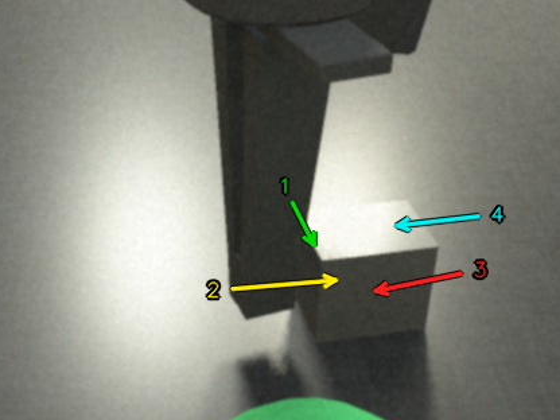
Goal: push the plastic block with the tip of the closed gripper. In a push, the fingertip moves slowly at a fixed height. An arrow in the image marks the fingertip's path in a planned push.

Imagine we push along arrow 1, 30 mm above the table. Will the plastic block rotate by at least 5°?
Yes.
